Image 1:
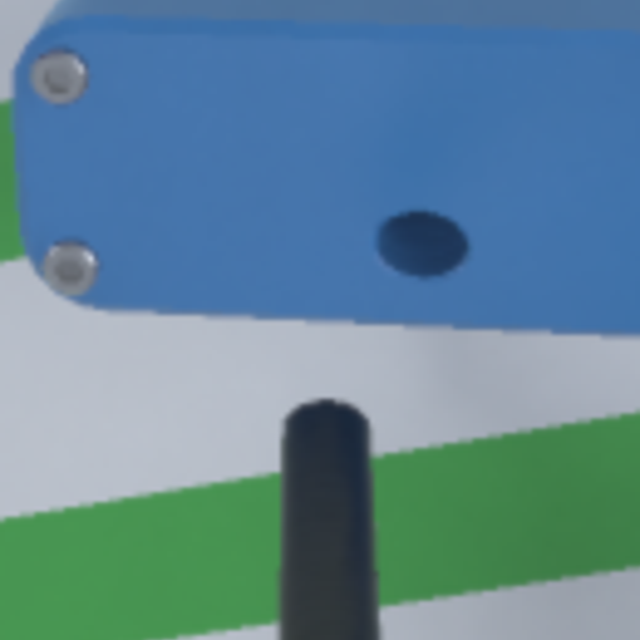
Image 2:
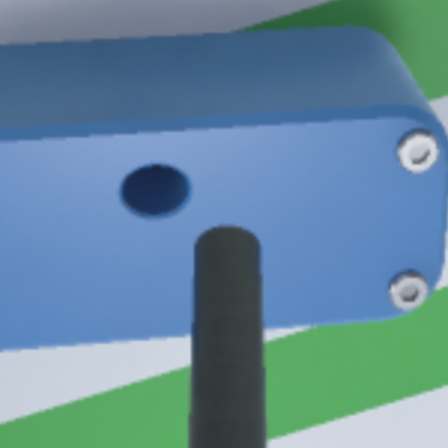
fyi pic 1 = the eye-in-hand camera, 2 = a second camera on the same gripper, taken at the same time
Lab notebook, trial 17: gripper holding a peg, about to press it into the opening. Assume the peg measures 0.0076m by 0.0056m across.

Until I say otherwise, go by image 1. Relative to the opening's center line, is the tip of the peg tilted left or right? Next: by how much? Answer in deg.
left, 8°
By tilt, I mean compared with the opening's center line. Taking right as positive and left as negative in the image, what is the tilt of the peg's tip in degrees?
-8°
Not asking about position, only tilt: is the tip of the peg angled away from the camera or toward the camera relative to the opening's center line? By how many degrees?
away, 3°
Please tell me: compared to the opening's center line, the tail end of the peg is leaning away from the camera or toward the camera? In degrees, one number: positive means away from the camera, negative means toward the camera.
-3
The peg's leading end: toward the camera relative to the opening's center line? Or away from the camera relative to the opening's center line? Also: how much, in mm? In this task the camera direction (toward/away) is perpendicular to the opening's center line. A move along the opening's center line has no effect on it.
away, 6.1 mm
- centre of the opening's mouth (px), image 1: (420, 246)
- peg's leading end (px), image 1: (326, 429)
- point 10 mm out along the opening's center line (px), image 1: (408, 294)
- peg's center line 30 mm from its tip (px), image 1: (329, 625)
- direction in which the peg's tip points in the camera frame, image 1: [0.02, -0.26, 0.97]
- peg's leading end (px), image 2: (227, 248)
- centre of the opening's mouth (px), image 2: (155, 191)
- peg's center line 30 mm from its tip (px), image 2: (227, 390)
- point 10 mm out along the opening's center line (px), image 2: (166, 226)
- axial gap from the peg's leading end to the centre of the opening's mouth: 26.4 mm
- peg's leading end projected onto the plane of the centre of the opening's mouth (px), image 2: (195, 151)
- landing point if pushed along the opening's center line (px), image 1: (367, 291)
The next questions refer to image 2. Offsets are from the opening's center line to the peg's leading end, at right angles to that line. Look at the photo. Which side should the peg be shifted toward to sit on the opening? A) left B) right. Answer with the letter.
A
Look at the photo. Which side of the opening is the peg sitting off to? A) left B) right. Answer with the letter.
B
